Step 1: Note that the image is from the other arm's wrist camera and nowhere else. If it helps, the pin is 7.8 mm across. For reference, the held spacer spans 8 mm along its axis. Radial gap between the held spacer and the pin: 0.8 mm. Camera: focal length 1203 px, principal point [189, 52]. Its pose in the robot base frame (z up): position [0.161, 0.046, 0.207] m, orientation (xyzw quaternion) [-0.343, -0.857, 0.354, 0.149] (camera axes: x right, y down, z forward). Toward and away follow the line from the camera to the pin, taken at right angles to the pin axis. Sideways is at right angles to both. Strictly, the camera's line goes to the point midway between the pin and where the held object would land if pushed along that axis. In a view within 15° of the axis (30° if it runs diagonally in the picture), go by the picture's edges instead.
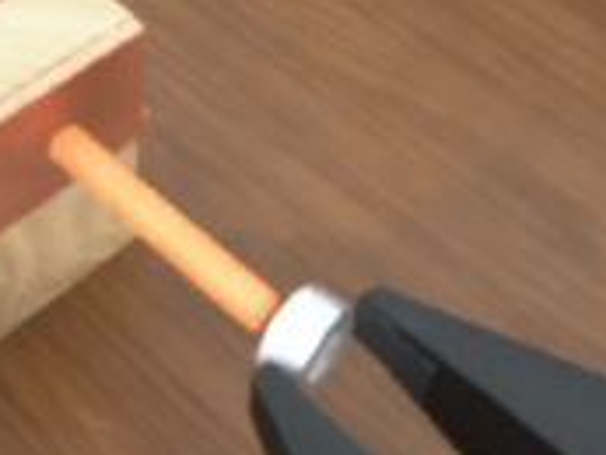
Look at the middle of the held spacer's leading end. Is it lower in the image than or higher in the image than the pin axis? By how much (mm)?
0 mm
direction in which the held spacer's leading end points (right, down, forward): [-0.78, -0.44, 0.45]
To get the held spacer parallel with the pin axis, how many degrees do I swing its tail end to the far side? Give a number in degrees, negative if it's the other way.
-3
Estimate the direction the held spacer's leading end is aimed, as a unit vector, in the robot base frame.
[0.13, -0.99, -0.01]
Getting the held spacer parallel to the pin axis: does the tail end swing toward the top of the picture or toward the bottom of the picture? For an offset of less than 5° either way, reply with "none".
down
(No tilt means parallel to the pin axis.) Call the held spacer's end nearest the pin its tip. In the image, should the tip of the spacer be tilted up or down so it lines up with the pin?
up
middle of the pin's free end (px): [269, 318]
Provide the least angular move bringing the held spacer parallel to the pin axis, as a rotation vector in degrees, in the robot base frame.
[-1, 0, -7]
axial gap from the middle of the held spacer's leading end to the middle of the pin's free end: 3 mm
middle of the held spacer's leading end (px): [285, 332]
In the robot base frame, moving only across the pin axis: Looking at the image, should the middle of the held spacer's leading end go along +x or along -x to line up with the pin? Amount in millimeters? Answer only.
1 mm +x
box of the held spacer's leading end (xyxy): [252, 283, 317, 381]
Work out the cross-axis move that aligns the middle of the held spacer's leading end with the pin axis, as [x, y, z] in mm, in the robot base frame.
[0.6, 0.0, 1.2]
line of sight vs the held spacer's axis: 74°
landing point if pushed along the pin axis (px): [271, 320]
